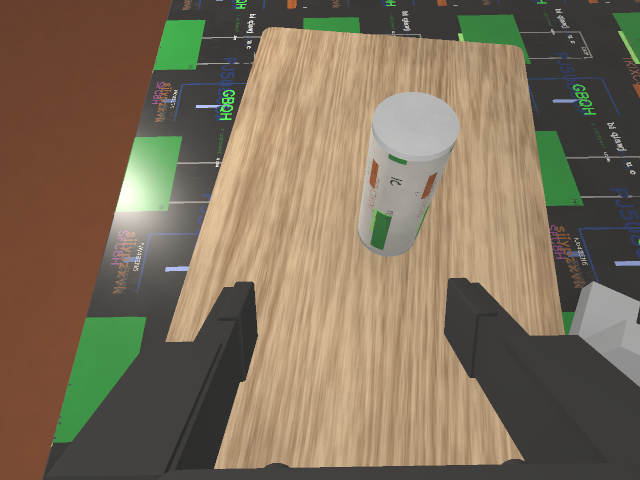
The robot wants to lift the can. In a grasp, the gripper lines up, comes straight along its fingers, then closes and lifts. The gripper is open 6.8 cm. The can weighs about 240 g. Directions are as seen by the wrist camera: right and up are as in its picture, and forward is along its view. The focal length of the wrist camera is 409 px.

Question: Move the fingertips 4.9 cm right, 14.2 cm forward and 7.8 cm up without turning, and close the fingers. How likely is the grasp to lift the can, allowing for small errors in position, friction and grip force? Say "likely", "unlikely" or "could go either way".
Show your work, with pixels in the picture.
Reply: Open fingertips: (356, 166) and (452, 164)
Their height above the table: 9.1 cm
Way in: clear.
The fingers overlap it by 4.8 cm from their tips.
Width at the pads: 5.2 cm
Once gripped, the pads press on it head-on.
Weight: about 240 g
Center of mass: (398, 186)
The pads can hold that.
Answer: likely

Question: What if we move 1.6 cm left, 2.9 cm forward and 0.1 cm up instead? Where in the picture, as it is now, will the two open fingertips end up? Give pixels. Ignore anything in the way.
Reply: (229, 296) and (387, 293)

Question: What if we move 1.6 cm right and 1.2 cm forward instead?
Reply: (303, 304) and (478, 301)

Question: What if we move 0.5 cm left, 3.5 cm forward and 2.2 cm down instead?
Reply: (257, 346) and (410, 343)

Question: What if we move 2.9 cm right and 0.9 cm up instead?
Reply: (338, 285) and (527, 282)

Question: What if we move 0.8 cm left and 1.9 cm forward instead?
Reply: (243, 302) and (411, 299)

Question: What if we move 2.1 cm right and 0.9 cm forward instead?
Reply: (314, 305) and (493, 302)

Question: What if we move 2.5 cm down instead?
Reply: (256, 380) and (445, 376)
